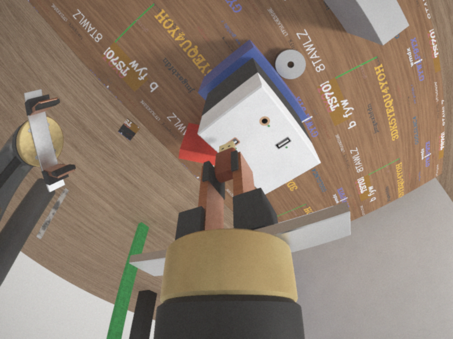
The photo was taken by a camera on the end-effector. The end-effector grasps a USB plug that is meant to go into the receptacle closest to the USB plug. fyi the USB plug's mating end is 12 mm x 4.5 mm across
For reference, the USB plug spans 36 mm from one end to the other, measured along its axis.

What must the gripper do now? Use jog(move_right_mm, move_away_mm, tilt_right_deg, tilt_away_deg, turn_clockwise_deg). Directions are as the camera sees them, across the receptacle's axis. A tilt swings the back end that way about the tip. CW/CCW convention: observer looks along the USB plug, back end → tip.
jog(3.1, 3.5, -1, 0, -15)
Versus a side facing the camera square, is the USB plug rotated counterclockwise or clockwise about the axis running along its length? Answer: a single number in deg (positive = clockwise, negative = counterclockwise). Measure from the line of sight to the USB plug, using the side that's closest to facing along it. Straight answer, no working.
-27.8
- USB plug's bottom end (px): (227, 145)
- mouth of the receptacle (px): (231, 144)
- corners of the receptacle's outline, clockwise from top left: (223, 146), (235, 138), (239, 142), (227, 150)
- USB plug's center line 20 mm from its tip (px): (226, 161)
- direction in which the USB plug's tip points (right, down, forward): [0.02, -0.65, 0.76]
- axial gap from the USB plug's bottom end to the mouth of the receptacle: 7.1 mm
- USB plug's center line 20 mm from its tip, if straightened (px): (226, 161)
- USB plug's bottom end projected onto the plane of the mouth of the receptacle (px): (227, 140)
